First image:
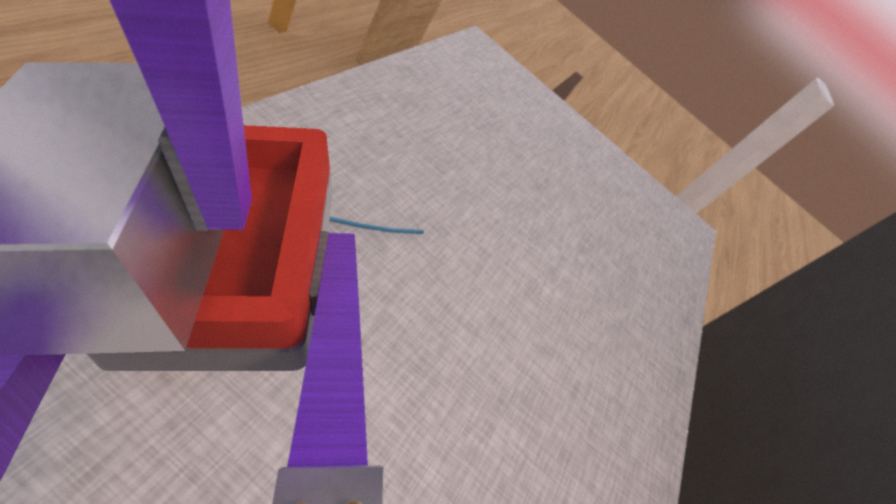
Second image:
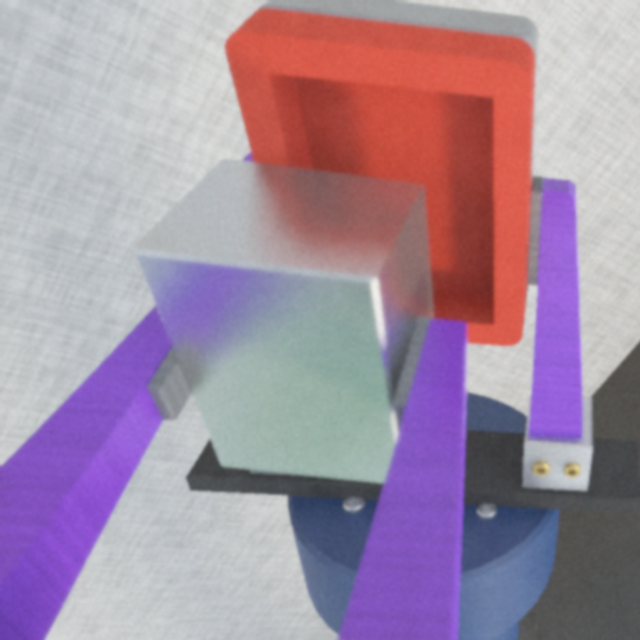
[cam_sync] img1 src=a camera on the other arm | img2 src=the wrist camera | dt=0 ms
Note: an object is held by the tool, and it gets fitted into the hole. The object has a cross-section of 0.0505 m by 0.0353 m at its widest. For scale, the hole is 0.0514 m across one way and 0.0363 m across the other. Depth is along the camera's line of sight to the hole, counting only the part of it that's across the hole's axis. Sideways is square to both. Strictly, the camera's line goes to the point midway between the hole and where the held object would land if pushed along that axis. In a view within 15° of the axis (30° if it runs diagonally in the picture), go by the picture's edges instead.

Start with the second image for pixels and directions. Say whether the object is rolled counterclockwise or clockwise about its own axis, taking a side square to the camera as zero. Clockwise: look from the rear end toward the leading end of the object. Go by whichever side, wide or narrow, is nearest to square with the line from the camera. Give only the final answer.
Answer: Counterclockwise

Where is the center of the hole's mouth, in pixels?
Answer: x=398, y=217

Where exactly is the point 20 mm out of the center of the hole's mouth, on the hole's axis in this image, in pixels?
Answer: x=373, y=282

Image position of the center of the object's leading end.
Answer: x=345, y=282

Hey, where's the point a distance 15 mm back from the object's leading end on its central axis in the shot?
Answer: x=318, y=330

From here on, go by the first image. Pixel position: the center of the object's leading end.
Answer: x=135, y=250

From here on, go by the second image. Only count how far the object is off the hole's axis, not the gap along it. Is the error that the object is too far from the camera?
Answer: Yes

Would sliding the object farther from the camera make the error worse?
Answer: Yes

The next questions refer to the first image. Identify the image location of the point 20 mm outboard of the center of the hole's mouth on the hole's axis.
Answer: x=186, y=139

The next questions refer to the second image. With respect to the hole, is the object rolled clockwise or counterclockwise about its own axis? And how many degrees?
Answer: 0.0°

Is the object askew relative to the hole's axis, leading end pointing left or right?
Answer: Right

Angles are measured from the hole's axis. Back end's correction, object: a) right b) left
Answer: a

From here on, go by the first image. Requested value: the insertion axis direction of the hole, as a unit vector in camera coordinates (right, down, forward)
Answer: [-0.10, 0.63, 0.77]

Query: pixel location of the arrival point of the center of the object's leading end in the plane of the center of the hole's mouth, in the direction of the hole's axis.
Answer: x=138, y=256

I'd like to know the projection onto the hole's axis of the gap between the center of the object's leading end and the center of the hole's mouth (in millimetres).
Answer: 1.8

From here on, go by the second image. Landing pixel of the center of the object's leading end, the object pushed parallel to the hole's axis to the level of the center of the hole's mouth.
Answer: x=347, y=277

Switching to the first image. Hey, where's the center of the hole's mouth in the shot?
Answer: x=211, y=206
